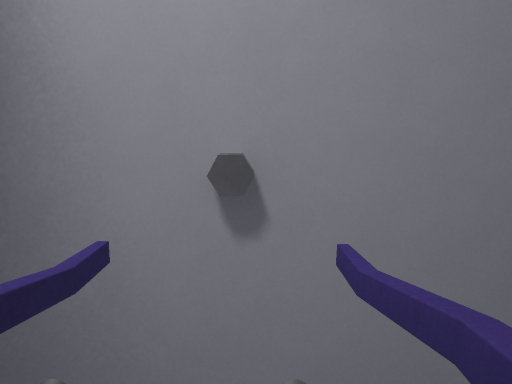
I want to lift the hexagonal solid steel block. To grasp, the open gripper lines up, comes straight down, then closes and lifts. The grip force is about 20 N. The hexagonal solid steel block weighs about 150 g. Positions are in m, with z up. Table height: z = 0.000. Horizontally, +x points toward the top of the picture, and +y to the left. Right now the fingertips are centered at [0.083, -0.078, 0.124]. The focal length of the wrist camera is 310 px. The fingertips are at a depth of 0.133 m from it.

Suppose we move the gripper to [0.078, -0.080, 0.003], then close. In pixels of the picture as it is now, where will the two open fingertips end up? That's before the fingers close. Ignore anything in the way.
[178, 202] and [297, 204]

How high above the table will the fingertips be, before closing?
0.003 m

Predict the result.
The fingers miss it, and close on air.

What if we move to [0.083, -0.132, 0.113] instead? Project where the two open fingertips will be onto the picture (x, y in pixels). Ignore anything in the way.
[239, 242] and [444, 244]

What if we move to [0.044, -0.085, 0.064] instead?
[168, 274] and [319, 276]

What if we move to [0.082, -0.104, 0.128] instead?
[168, 258] and [399, 261]
